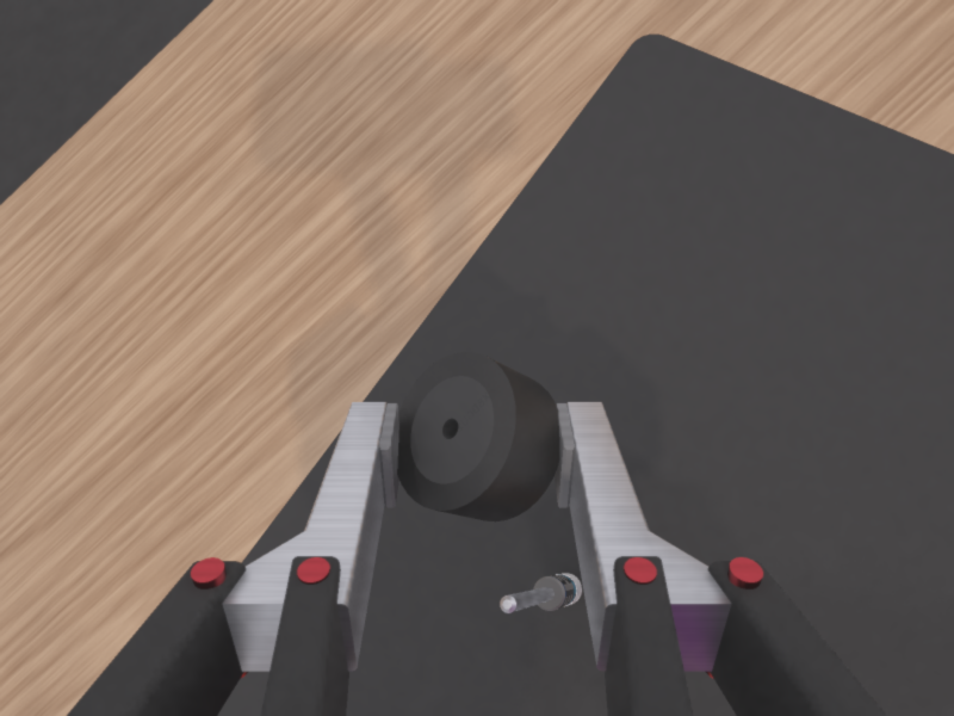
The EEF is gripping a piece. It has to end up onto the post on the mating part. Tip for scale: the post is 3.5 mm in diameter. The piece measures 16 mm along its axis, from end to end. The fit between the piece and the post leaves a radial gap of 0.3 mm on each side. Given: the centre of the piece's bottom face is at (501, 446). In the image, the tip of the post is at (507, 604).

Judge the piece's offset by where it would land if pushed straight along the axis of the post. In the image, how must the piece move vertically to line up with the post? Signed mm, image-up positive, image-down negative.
-32 mm
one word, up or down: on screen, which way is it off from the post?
up
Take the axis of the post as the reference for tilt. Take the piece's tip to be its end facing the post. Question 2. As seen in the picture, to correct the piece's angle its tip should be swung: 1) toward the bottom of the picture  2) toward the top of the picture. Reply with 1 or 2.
2
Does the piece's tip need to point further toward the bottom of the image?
No
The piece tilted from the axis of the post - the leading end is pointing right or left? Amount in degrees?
22° right
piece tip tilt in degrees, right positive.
22
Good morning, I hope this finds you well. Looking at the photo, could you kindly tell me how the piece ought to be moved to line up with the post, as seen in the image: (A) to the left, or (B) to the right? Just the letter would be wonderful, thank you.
A
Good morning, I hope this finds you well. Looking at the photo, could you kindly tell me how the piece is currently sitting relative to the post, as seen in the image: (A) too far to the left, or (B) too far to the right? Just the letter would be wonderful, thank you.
B
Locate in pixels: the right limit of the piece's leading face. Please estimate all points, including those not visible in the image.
(564, 435)
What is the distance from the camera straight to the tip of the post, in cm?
14.8 cm
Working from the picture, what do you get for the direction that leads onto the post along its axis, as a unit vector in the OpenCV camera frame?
[0.29, 0.27, 0.92]
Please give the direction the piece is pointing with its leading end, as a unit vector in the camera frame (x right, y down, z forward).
[0.63, 0.30, 0.72]
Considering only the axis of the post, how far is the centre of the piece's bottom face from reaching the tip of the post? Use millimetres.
Can't tell exactly from nearly end-on: about 0 to 10 mm. A side view would help.
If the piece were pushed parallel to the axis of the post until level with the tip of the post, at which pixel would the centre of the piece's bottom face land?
(508, 450)
